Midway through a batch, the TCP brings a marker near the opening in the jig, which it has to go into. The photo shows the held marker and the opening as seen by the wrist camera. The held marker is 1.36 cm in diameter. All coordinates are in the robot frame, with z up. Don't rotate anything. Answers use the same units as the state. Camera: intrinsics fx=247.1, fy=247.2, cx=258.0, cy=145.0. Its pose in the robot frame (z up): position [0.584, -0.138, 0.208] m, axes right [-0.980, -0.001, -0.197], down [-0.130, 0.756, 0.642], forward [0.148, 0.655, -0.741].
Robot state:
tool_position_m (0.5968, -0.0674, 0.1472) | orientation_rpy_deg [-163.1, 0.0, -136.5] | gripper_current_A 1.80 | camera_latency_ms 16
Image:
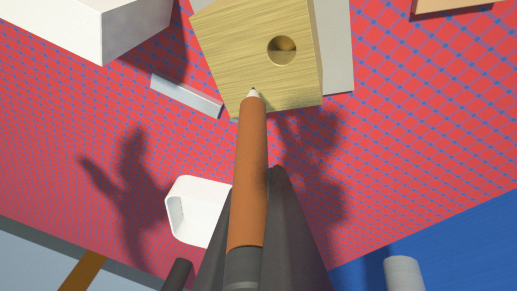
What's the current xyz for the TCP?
(0.5968, -0.0674, 0.1472)
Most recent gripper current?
1.80 A
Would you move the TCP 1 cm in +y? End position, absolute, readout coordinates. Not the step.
(0.5968, -0.0574, 0.1472)
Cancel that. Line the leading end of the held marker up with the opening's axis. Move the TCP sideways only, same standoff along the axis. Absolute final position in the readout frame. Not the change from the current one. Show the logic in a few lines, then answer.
Now at (0.5968, -0.0674, 0.1472)
Move by (-0.0134, -0.0167, 0.0000)
x: 0.5968 - 0.0134 = 0.5834
y: -0.0674 - 0.0167 = -0.0841
z: 0.1472 + 0.0000 = 0.1472
=> (0.5834, -0.0841, 0.1472)
